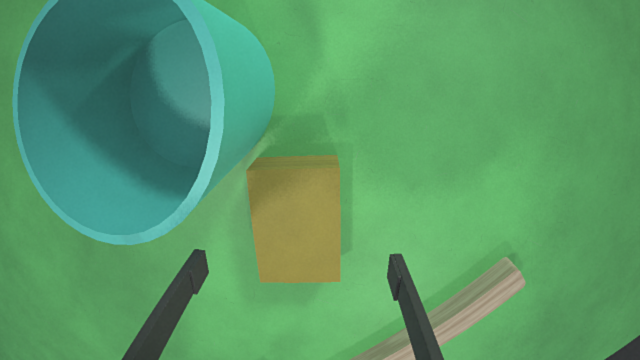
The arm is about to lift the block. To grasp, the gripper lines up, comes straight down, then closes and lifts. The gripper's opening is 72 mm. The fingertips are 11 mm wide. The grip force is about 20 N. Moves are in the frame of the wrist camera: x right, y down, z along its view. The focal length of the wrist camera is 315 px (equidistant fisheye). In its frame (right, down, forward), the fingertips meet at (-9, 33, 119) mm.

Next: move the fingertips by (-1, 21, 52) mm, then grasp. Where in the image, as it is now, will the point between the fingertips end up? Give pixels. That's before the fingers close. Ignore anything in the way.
(301, 276)

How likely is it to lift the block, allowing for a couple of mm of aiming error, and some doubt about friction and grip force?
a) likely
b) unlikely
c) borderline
c

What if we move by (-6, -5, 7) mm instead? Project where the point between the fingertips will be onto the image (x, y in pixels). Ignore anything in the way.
(282, 248)

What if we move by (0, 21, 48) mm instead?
(302, 278)

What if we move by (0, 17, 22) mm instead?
(299, 288)

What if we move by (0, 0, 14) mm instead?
(298, 256)

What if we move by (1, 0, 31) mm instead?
(303, 248)

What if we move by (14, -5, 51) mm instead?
(328, 232)

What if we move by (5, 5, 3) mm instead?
(307, 276)
